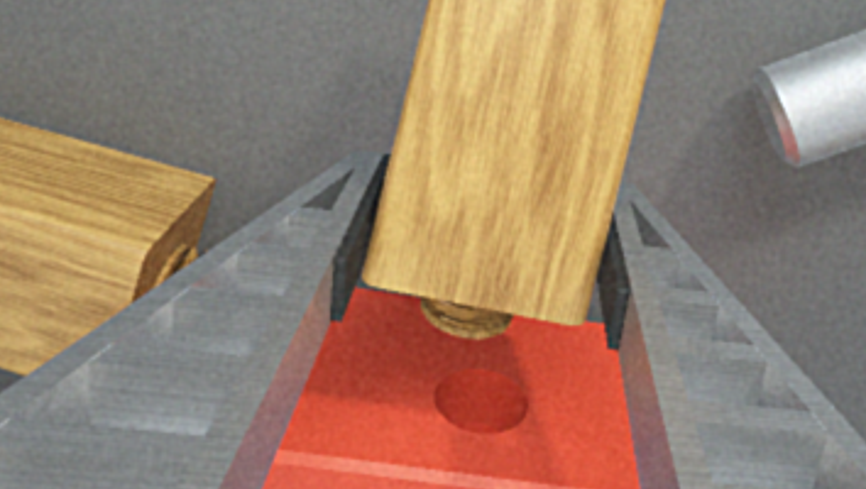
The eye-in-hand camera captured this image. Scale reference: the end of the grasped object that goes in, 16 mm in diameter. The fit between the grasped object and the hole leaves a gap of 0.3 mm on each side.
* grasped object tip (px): (466, 310)
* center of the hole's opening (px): (481, 399)
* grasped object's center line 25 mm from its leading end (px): (499, 173)
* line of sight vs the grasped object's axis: 57°
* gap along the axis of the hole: 18.9 mm
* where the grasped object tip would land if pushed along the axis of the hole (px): (448, 406)
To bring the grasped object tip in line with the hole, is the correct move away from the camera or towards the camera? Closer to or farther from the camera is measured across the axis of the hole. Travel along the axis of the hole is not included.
away
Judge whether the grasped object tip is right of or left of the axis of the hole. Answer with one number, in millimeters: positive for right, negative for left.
-5.3
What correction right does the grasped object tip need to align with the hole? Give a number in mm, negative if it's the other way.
5.3
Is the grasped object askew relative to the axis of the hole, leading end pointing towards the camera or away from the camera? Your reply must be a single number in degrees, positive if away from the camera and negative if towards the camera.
0
